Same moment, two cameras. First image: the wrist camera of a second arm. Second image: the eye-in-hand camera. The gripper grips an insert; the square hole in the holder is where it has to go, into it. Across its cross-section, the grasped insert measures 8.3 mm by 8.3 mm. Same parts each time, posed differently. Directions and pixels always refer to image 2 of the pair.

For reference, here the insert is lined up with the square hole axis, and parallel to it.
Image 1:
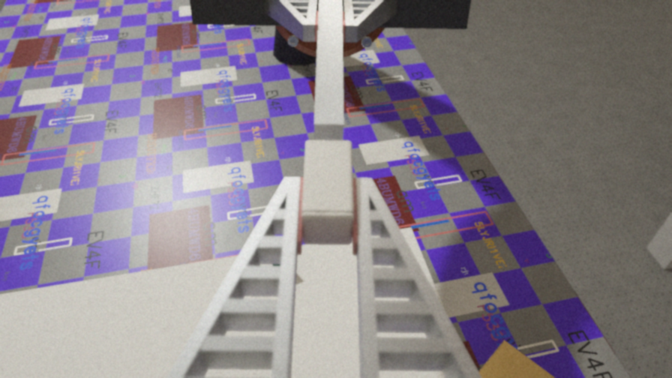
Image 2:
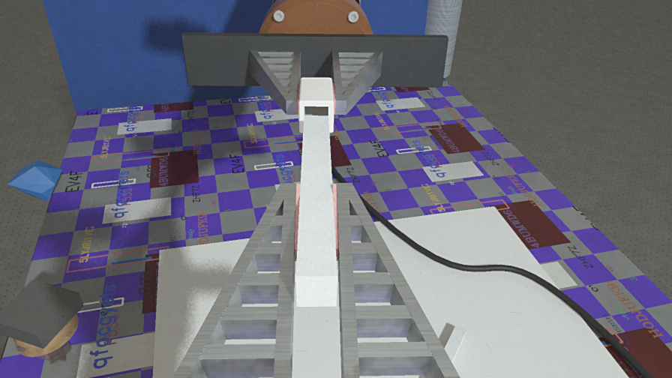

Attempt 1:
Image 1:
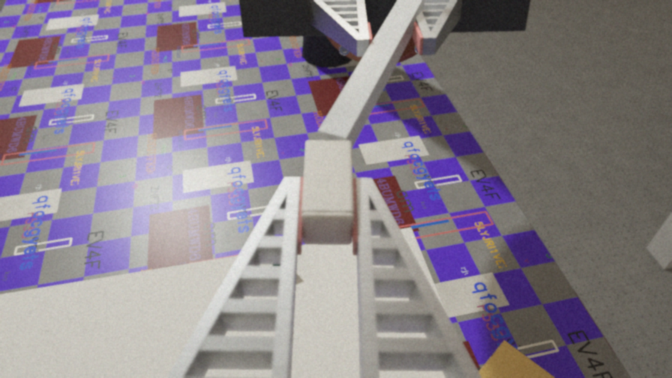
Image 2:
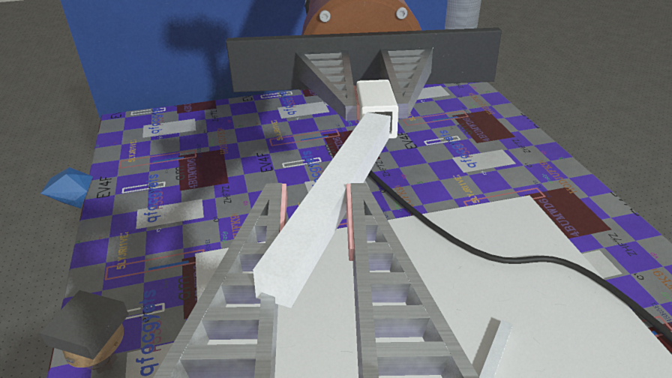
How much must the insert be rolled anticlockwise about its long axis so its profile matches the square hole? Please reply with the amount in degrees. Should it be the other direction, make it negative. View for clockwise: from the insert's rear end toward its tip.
+3
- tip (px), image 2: (377, 125)
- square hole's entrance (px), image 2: (379, 123)
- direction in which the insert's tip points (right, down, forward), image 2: [0.34, -0.52, 0.79]

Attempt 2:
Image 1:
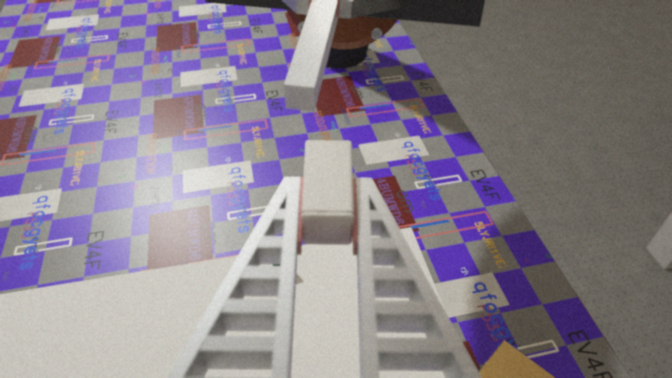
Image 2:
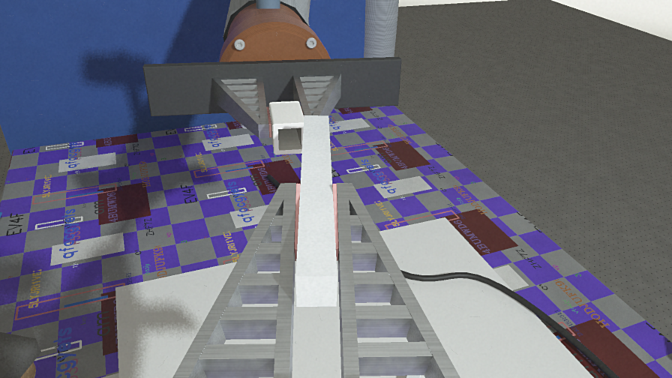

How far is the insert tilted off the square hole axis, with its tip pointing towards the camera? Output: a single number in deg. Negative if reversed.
+1

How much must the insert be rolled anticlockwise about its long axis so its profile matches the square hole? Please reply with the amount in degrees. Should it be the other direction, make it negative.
0
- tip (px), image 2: (316, 126)
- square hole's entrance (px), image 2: (290, 139)
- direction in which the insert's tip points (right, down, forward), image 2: [-0.03, -0.51, 0.86]

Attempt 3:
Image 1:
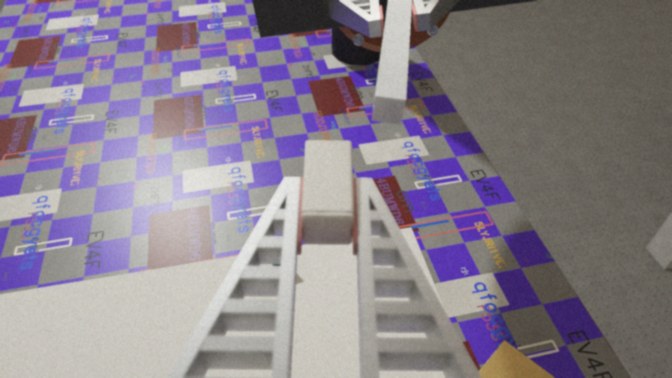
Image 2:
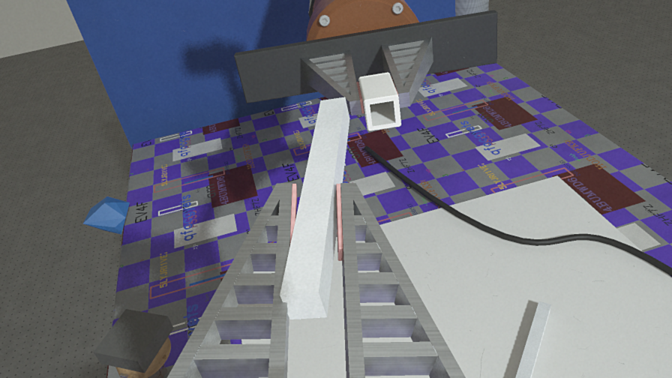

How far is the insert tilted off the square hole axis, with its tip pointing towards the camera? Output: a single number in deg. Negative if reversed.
+7

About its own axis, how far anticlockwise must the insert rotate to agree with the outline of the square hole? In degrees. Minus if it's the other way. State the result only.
-3
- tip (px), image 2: (335, 109)
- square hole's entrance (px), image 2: (382, 113)
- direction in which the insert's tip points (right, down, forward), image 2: [0.08, -0.63, 0.77]

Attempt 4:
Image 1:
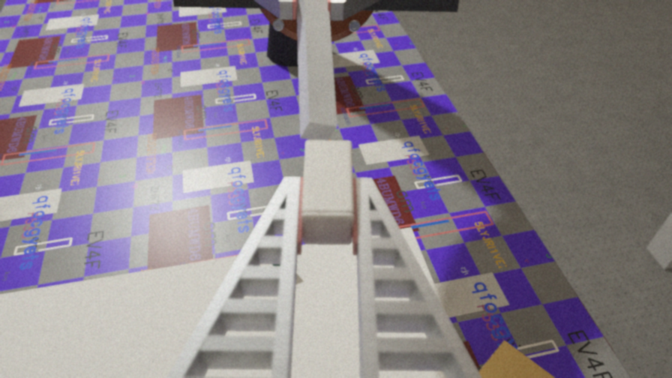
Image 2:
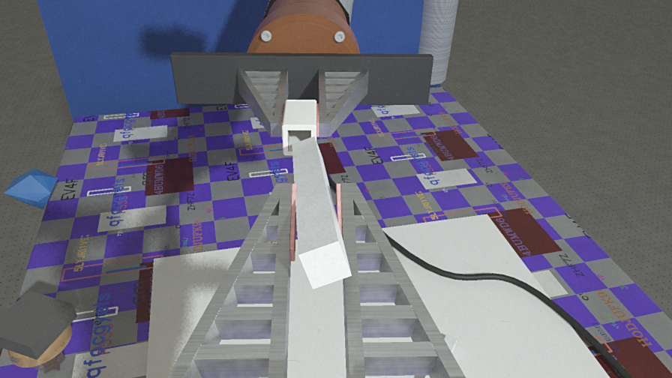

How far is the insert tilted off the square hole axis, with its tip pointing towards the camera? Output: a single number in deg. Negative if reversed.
-11

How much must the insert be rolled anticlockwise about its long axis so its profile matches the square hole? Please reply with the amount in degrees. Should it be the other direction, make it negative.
-19
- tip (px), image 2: (307, 150)
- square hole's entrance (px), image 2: (299, 141)
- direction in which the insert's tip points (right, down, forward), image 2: [-0.10, -0.34, 0.93]

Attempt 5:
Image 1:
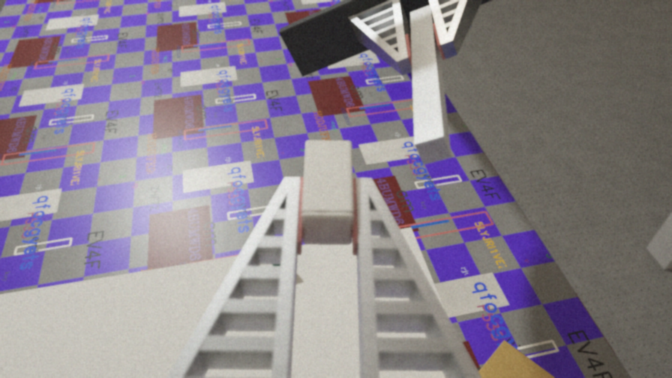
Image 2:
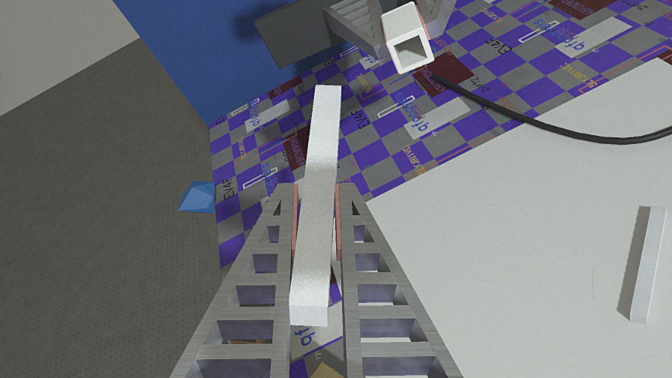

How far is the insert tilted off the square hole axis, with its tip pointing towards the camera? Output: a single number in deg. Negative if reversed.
+7

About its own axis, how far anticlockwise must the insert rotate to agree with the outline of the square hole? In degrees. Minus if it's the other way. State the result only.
+26
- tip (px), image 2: (328, 96)
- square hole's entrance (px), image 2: (410, 52)
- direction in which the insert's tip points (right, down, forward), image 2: [0.04, -0.71, 0.70]
